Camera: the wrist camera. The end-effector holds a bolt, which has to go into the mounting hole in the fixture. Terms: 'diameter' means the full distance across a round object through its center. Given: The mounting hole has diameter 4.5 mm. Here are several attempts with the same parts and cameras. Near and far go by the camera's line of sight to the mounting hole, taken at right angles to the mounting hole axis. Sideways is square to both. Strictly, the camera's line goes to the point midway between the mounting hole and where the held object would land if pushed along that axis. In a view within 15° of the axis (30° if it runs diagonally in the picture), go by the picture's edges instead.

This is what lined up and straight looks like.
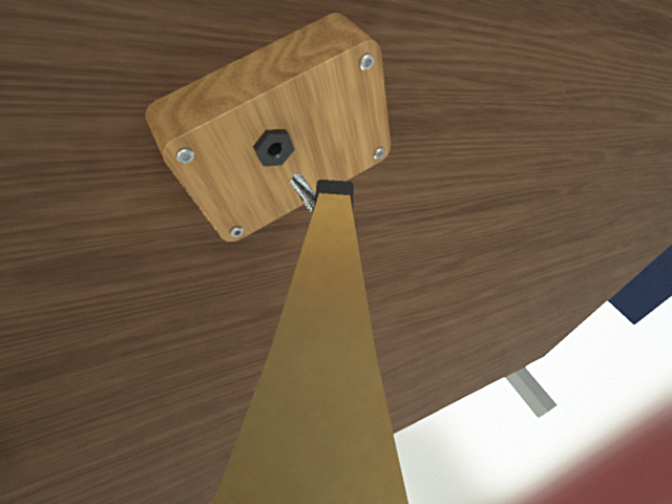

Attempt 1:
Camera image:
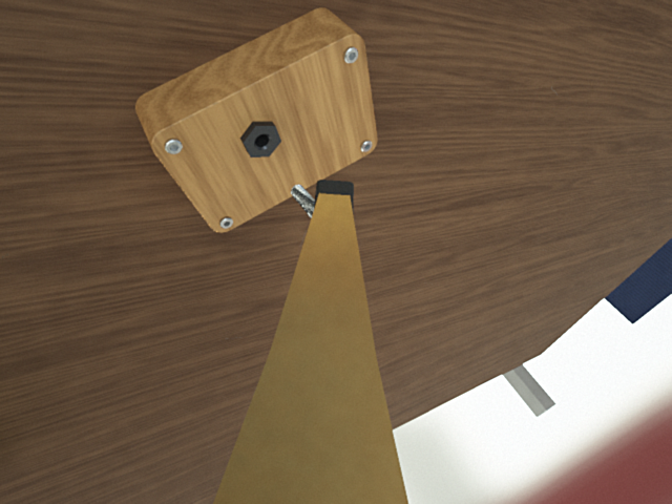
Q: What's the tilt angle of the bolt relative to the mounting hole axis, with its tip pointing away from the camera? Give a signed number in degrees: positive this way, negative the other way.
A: 9
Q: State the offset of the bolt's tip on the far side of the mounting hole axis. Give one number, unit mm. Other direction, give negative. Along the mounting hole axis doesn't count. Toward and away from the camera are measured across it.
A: 3.8
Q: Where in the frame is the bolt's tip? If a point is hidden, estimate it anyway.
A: (296, 190)
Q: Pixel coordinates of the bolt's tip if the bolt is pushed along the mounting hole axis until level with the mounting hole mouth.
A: (268, 149)

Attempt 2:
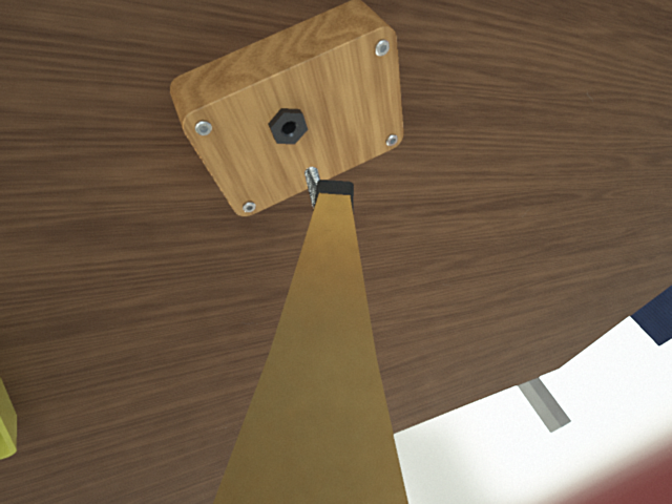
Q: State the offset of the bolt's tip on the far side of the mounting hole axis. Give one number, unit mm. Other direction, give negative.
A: -0.7
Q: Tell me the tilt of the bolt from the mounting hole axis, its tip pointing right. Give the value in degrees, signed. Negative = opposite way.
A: 11
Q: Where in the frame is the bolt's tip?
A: (311, 171)
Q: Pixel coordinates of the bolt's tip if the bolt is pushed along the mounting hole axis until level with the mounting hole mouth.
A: (286, 129)

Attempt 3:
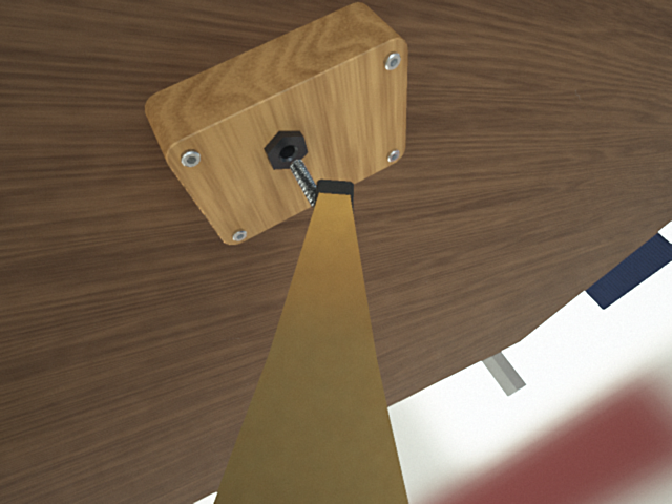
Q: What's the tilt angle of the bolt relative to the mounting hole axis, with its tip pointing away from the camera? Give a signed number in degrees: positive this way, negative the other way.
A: -9
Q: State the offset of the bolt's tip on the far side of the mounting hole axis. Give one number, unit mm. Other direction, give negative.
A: 0.1
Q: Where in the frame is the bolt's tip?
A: (295, 164)
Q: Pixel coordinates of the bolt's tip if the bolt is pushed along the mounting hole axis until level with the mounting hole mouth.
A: (288, 153)

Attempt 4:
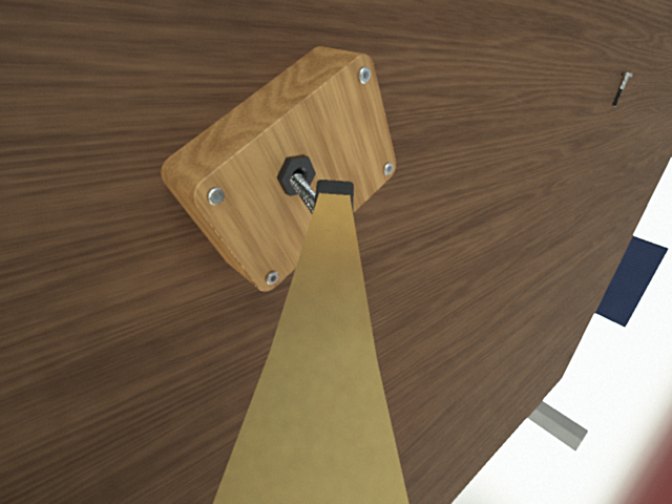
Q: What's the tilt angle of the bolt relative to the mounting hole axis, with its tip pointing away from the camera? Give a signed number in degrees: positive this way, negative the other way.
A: 0
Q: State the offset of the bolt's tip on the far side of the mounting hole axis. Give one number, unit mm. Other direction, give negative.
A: -4.0
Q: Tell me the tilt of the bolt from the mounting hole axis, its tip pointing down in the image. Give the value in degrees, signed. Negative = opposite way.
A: -20
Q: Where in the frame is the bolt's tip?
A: (296, 179)
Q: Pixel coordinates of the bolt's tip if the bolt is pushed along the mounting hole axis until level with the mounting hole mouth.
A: (288, 175)
